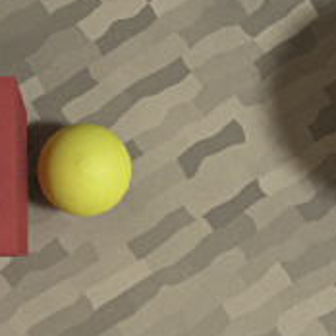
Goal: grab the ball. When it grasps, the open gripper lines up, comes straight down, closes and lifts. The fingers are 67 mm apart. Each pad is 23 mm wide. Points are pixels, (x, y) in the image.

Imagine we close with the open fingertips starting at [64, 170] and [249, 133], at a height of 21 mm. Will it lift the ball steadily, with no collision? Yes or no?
No
